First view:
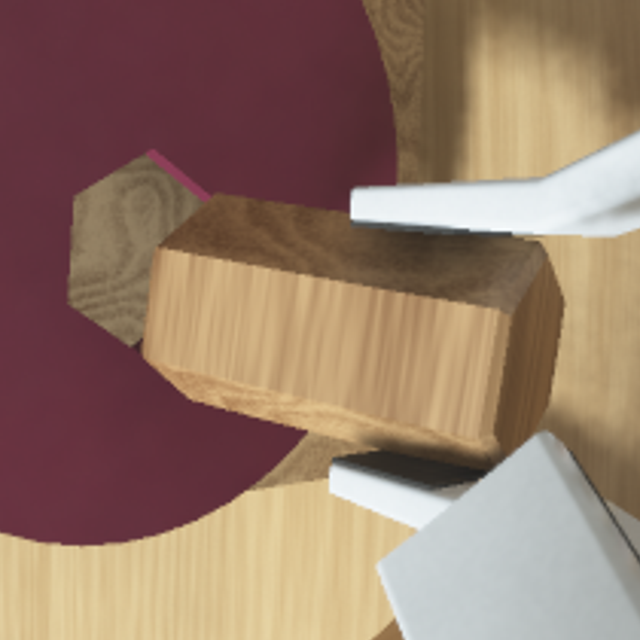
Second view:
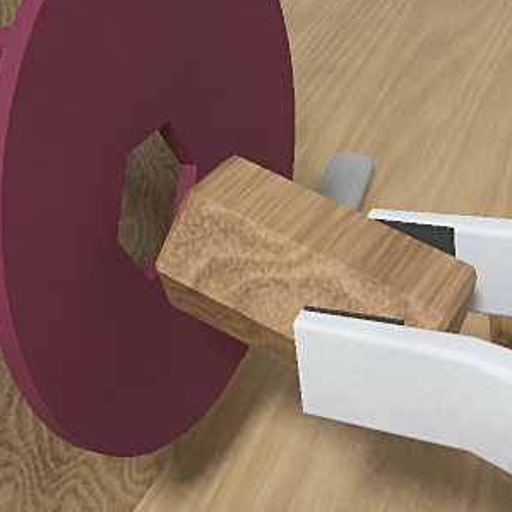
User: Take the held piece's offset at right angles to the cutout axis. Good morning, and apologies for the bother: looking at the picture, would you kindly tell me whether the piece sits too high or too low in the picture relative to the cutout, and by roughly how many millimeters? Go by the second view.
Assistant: Too low, by 3.9 mm
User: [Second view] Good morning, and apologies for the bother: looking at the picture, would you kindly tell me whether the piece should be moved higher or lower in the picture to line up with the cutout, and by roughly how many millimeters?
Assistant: Higher, by 3.9 mm
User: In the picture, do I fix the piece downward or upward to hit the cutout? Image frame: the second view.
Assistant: Fix it upward in the picture.
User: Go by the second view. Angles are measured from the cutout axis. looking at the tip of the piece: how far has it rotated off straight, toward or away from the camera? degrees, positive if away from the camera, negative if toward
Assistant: -6°
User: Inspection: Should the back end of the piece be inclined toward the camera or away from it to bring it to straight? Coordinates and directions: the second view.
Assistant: The back end should be inclined 6° toward the camera.
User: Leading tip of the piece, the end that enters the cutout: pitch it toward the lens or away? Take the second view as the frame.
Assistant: Away
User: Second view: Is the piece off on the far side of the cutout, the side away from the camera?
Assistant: No
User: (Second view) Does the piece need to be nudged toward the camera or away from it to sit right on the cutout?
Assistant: Away from it
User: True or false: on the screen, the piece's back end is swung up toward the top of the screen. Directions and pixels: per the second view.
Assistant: False
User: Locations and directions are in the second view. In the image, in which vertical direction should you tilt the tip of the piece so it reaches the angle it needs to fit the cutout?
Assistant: Down
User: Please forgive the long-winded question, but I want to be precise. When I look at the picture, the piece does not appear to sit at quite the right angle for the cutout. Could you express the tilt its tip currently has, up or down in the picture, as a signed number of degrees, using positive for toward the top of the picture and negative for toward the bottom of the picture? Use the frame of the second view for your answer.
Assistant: +18°
